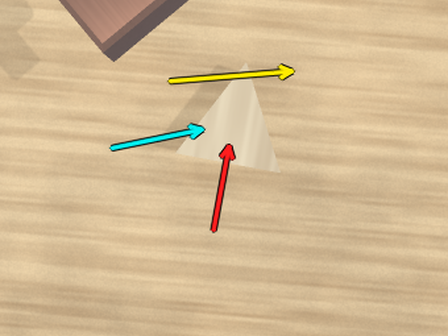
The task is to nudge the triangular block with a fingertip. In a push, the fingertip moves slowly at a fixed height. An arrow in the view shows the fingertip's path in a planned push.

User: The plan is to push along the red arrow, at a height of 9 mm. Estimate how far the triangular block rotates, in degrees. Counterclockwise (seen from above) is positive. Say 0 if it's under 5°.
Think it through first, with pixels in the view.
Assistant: The push goes from (213, 229) to (229, 146).
In the view, it goes mostly up.
The center of mass is at (232, 129).
The push's line passes through the center of mass.
Pushing up, through the center of mass, slides it with almost no turn.
Answer: 0
